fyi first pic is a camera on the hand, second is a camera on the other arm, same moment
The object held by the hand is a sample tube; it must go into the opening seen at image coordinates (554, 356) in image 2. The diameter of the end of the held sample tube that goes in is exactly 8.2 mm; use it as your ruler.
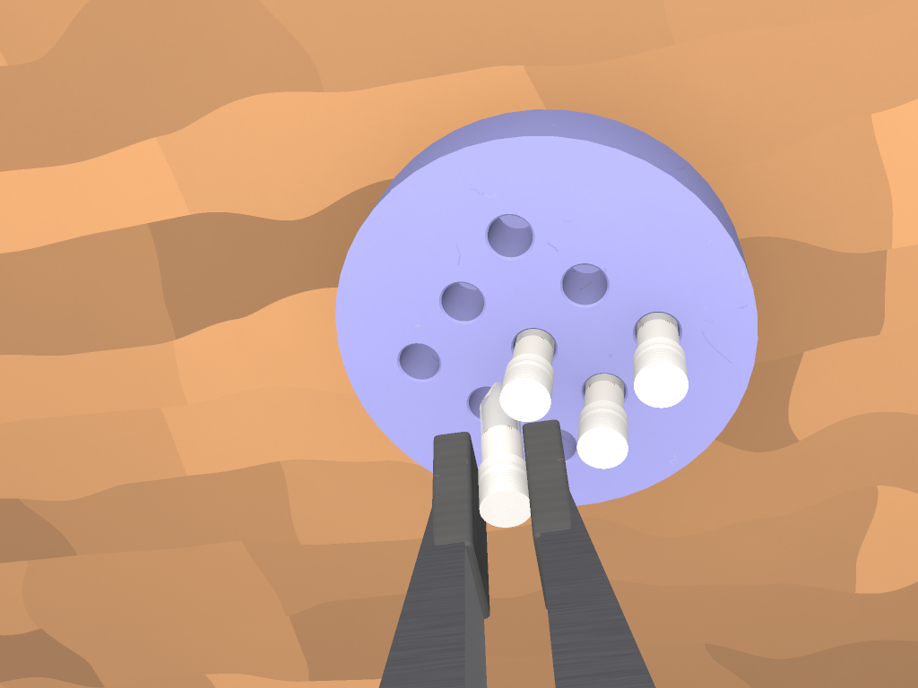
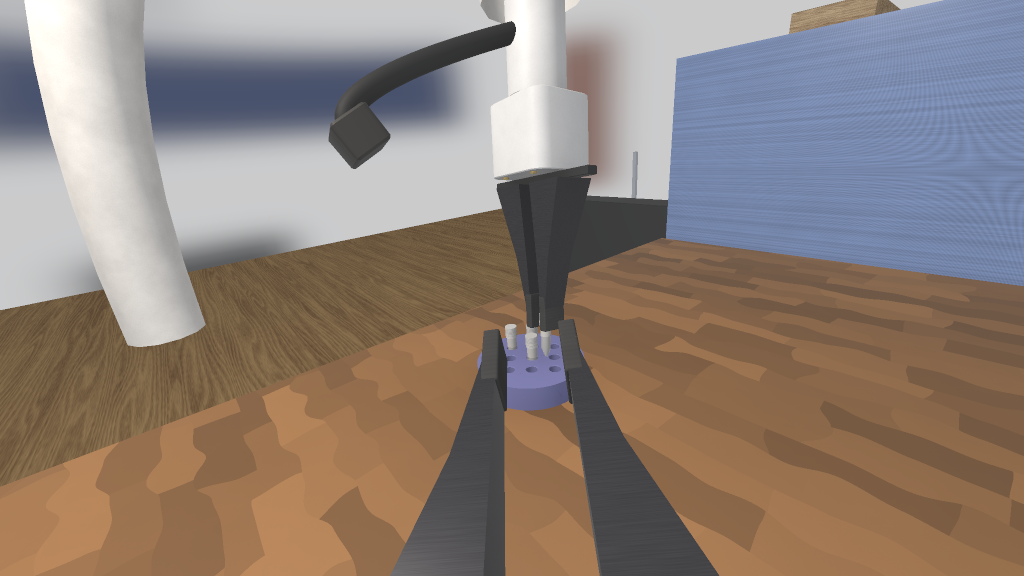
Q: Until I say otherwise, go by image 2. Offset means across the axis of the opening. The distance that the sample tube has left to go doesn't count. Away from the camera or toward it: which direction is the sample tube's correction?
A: Away from the camera.

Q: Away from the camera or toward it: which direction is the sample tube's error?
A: Toward the camera.

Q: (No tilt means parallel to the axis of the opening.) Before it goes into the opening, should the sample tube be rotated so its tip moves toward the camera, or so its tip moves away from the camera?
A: It should be rotated so its tip moves away from the camera.

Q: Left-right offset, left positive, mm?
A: 7 mm

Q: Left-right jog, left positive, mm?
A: -7 mm

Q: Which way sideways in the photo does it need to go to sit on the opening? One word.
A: right
